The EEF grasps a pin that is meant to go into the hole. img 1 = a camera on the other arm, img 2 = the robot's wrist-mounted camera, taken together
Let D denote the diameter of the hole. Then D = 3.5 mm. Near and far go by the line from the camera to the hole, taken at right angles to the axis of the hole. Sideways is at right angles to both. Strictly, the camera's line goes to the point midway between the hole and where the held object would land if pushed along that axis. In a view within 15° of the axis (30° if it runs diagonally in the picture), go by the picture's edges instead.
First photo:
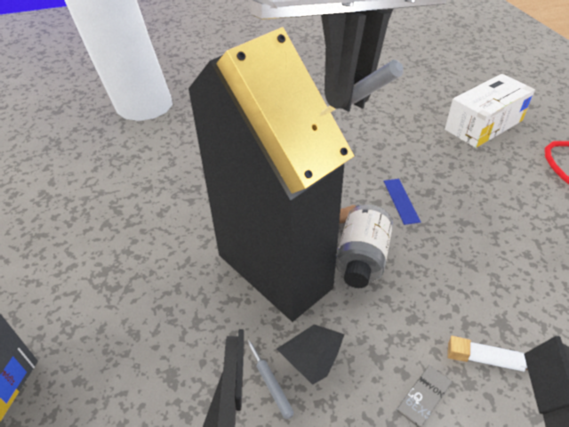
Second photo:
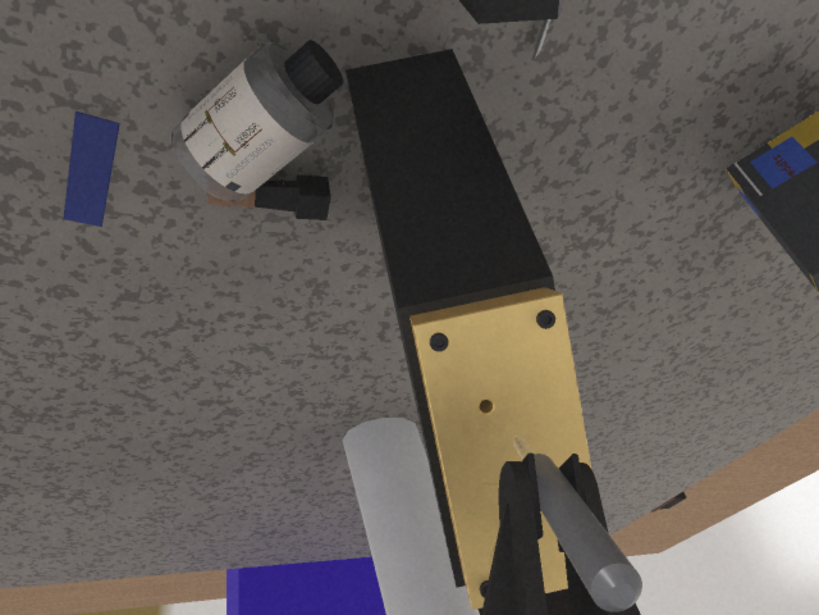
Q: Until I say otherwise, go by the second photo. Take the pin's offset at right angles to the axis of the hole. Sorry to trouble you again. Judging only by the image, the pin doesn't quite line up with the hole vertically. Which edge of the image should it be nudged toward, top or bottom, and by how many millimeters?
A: Top, 3.2 mm
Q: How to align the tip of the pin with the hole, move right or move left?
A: Left
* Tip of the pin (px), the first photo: (319, 115)
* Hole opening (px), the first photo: (315, 127)
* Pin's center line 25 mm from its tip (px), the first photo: (347, 98)
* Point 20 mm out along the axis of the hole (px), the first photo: (335, 115)
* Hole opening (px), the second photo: (486, 406)
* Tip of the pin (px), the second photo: (514, 436)
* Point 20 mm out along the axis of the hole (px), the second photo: (503, 433)
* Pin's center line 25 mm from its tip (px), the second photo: (545, 481)
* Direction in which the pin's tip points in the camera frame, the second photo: [-0.06, -0.14, 0.99]
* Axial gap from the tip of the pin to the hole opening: 13.1 mm
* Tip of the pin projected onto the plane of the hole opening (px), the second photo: (502, 418)
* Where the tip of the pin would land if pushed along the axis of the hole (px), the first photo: (306, 123)
